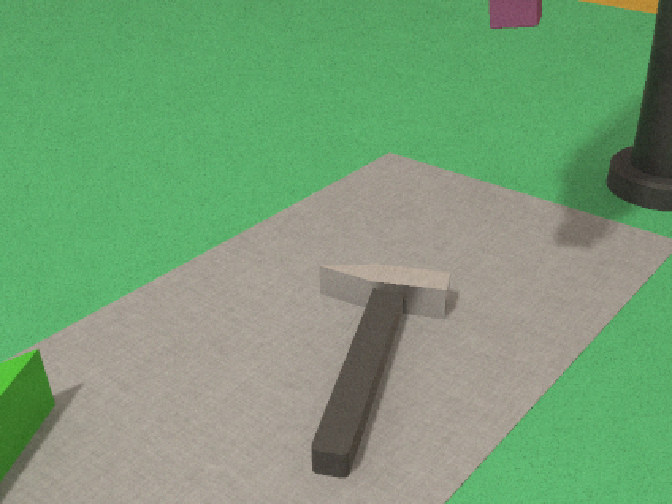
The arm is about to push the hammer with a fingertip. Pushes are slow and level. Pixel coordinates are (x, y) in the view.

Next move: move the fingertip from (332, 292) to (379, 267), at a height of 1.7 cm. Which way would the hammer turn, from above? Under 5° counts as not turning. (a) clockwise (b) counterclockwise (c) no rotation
a
